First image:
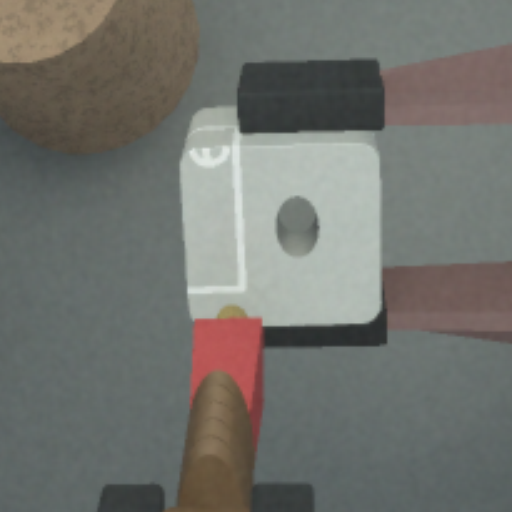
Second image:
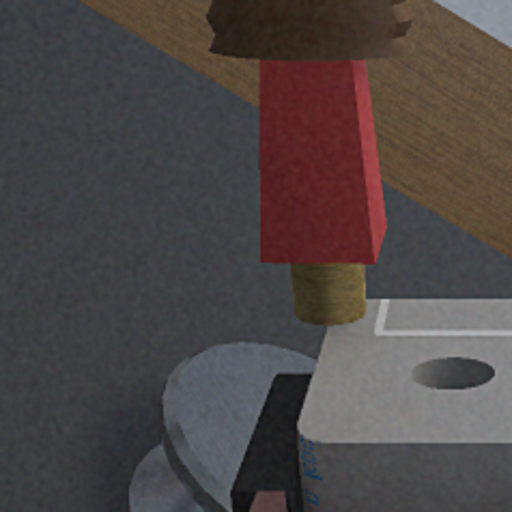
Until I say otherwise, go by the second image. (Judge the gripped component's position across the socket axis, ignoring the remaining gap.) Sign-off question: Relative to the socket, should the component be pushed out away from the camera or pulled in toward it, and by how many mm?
In toward the camera, 16.0 mm
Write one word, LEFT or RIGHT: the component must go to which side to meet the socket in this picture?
RIGHT
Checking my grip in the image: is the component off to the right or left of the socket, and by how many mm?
Left, 18.2 mm
